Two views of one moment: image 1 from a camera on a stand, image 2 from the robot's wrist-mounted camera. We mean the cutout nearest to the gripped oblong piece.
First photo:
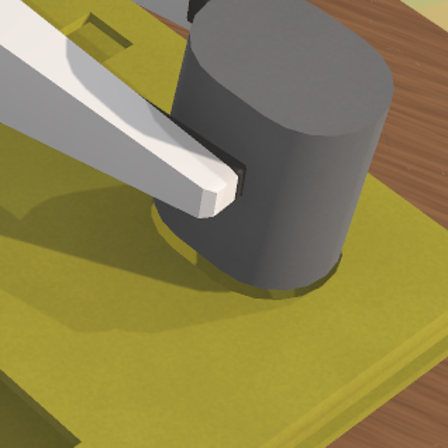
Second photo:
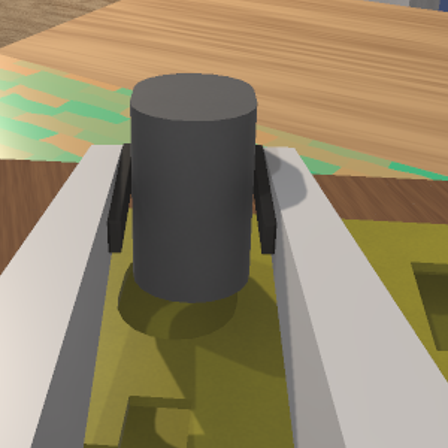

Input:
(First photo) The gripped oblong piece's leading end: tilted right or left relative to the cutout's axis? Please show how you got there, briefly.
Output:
Leading end at (247, 215)
30 mm back along its center line: (282, 90)
If it were straight, that would be at (268, 81)
The difference has a component of 14.8 px right
At about 6.62 px/mm, that's 14.8 / 6.62 = 2.2 mm
Its back end leans asin(2.2 / 30) = 4° that way, so its leading end points left
=> Left
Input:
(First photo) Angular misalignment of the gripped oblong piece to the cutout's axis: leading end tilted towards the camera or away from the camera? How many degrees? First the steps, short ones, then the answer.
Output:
If it were straight, the gripped oblong piece would be seen about 44° from end-on
It's seen about 42° from end-on
Its back end leans 44 - 42 = 2° towards the camera, so its leading end points away from the camera
=> Away, 2 deg
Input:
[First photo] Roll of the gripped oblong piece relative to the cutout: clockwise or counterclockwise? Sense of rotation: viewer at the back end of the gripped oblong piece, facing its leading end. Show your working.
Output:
Across its leading end, its midline runs from (172, 158) to (324, 274)
Matched to the cutout, that would run from (177, 155) to (319, 278)
So it's rolled about 5° counterclockwise
=> Counterclockwise
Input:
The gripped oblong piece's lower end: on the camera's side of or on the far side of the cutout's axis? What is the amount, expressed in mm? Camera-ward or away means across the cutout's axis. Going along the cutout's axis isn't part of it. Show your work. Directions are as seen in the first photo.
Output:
The first photo: leading end at (247, 215), cutout at (245, 227)
The second photo: leading end at (191, 261), cutout at (179, 288)
Let g be the gap along the axis, d the offset away from the first photo's camera, and s the offset to the right in the first photo
s ≈ -0.1 mm
In the first photo it looks 2.0 mm out along the axis: 0.69 g + 0.72 d = 2.0
In the second photo it looks 5.6 mm out along the axis: 0.81 g - 0.31 d + 0.5 s = 5.6
Solving: g = 5.9 mm, d = -2.9 mm
=> Camera's side, 2.9 mm
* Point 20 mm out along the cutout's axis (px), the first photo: (259, 141)
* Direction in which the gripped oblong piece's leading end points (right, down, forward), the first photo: [-0.06, 0.67, 0.74]
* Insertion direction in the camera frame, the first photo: [0.01, 0.72, 0.69]
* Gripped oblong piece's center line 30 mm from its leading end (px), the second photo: (193, 128)
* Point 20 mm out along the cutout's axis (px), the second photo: (179, 207)
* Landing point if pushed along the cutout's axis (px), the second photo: (191, 284)
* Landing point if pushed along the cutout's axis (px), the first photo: (243, 240)
